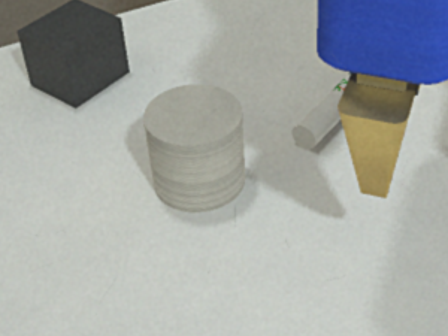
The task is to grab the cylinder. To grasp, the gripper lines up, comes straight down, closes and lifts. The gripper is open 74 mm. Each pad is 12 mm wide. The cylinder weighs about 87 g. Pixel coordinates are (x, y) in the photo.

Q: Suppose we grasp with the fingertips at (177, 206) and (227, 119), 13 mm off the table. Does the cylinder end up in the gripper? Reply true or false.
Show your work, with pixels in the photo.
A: Way in: clear.
The fingers overlap it by 34 mm from their tips.
Width at the pads: 50 mm
Once gripped, the pads press on it head-on.
Weight: about 87 g
Center of mass: (196, 147), 3 mm horizontally from the middle of where it's gripped
The pads can hold that.
Answer: true
